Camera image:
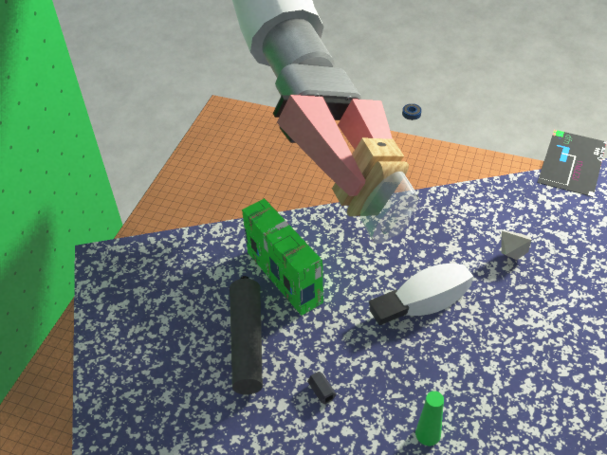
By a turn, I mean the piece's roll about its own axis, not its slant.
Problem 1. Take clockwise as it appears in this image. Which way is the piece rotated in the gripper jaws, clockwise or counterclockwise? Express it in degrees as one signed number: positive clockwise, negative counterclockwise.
0
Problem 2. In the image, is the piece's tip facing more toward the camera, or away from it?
toward
